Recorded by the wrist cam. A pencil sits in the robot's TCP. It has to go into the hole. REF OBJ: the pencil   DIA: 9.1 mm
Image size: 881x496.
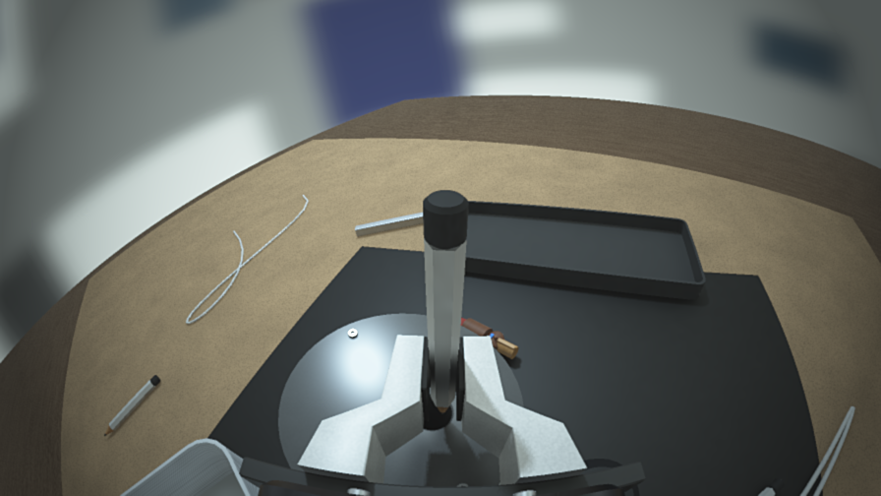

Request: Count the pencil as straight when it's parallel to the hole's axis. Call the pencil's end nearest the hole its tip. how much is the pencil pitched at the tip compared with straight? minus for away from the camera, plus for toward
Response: -2.3°
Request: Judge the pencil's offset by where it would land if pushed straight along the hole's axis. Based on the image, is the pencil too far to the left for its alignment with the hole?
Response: No
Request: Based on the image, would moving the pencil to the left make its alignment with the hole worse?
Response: No
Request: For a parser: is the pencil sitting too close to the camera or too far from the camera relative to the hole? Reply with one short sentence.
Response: It is too close to the camera.
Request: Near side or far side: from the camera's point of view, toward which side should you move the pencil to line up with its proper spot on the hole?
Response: Far side
